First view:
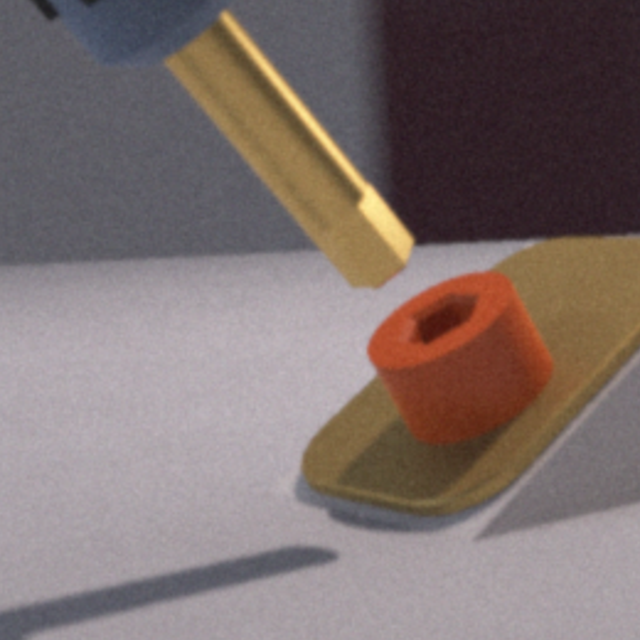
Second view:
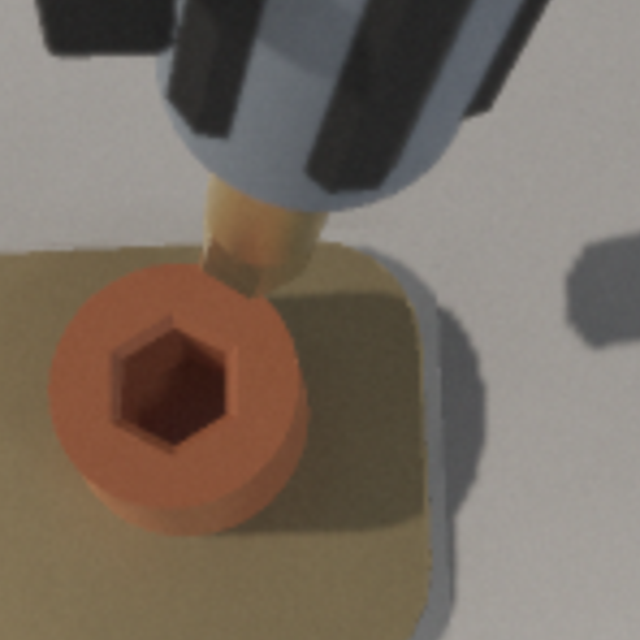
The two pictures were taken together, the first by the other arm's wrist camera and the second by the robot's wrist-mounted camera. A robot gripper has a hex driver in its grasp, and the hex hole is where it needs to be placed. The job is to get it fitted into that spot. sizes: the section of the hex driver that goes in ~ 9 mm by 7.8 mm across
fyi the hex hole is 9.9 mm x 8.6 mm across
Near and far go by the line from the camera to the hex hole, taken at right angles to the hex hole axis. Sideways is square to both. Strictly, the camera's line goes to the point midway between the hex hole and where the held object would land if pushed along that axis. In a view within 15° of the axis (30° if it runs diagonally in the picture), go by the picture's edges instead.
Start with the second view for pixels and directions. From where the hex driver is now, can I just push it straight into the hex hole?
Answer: Not yet. Swing the hex driver's tail end 10 deg to the left and 4 deg away from the viewer, pivoting on its tip. Move the hex driver 9.7 mm to the left and 4.1 mm toward the viewer. Then slide it straight in.

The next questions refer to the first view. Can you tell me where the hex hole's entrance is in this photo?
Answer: (438, 318)

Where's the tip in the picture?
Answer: (385, 267)

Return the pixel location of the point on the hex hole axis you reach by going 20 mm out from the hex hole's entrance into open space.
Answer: (366, 185)

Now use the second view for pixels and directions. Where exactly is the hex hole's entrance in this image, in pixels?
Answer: (173, 383)

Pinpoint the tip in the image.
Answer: (252, 246)

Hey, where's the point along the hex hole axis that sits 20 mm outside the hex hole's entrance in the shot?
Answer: (141, 317)

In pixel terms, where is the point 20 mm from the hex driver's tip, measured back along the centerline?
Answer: (280, 163)

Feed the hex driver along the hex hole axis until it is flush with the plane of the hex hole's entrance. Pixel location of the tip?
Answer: (267, 294)

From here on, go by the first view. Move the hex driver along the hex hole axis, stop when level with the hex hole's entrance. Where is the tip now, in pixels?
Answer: (436, 359)

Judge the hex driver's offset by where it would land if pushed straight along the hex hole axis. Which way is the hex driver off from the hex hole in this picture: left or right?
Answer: left
